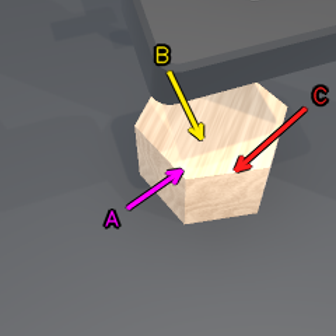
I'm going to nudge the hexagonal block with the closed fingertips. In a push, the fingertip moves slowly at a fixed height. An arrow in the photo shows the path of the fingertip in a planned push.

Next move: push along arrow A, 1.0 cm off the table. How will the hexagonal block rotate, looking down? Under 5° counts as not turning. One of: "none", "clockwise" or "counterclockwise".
none
